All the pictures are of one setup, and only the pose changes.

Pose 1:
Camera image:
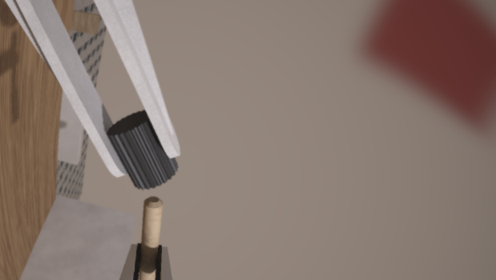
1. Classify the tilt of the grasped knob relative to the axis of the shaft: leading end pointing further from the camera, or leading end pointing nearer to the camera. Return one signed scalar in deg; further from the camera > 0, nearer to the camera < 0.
1.3

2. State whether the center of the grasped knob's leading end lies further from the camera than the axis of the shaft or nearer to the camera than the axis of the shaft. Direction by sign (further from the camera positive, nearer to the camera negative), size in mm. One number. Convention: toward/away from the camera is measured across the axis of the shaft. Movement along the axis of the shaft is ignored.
1.3

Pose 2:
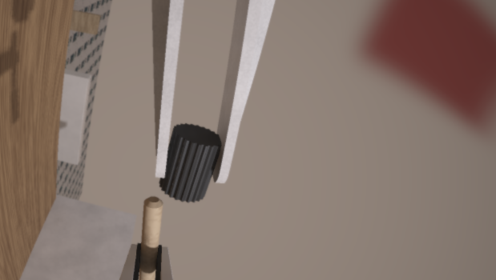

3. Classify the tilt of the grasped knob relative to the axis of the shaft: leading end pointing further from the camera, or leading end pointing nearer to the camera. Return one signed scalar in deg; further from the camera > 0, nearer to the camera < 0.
0.0

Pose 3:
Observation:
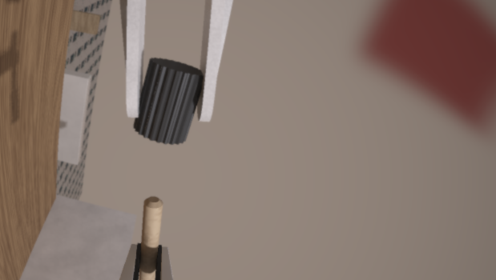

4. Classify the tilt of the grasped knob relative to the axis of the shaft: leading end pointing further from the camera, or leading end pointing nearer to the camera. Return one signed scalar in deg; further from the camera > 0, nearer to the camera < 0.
-0.2

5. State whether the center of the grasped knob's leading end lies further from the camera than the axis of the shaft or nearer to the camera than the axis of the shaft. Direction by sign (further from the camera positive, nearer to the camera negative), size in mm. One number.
-4.5

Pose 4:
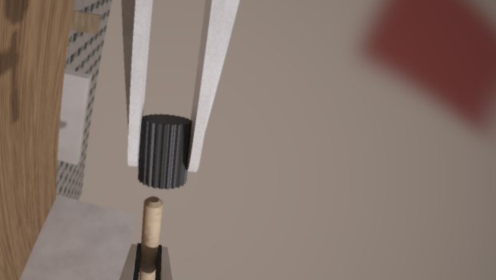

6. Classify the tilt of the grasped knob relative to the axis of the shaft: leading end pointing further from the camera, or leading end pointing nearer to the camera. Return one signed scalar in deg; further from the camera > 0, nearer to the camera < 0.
-8.1

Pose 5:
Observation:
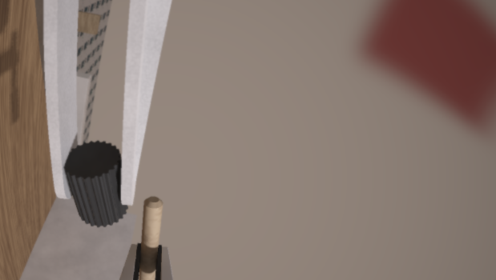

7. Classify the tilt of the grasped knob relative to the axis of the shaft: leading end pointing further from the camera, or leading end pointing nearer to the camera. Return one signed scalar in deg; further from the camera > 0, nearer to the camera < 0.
13.2

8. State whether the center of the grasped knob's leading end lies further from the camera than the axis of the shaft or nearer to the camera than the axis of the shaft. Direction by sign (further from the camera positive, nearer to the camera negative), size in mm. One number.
-10.4
